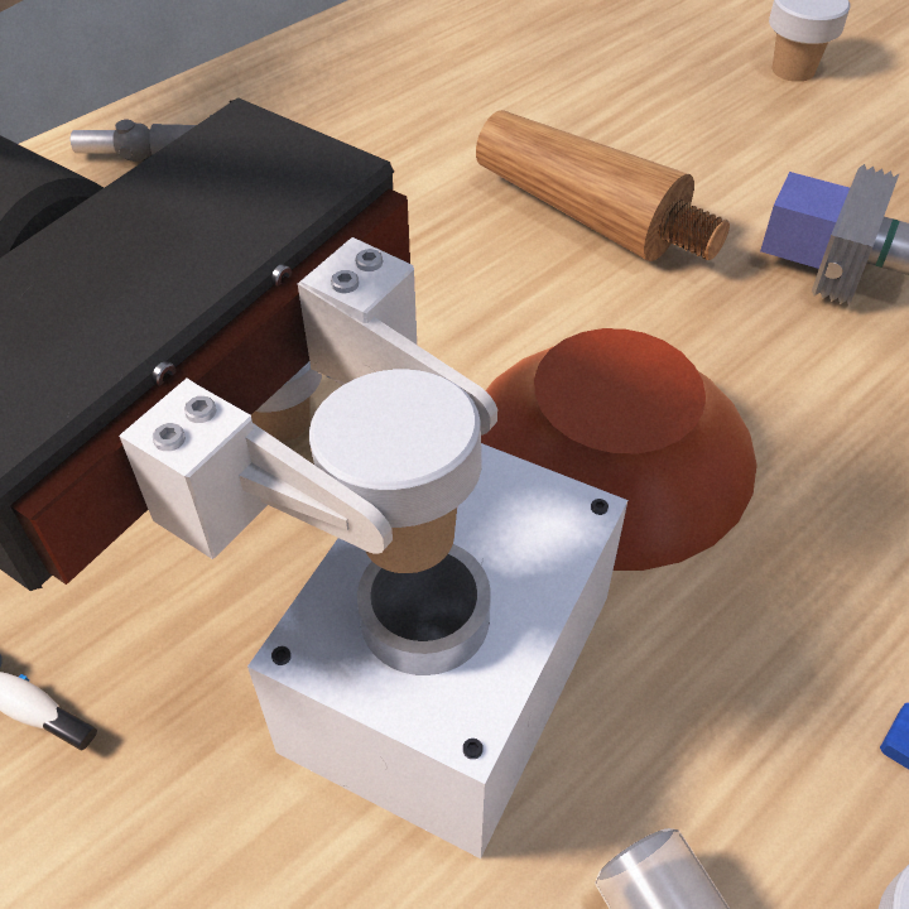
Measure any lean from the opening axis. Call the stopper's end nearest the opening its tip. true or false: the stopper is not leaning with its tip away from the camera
true
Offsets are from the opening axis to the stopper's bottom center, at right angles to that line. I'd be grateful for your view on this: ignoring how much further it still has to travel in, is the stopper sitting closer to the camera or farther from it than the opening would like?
farther
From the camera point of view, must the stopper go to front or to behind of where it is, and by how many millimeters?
To front, 2.0 mm
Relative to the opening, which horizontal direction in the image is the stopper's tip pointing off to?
Right
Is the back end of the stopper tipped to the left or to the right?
left
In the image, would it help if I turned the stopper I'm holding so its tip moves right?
No
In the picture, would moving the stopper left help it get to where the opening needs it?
No
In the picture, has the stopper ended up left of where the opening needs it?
Yes
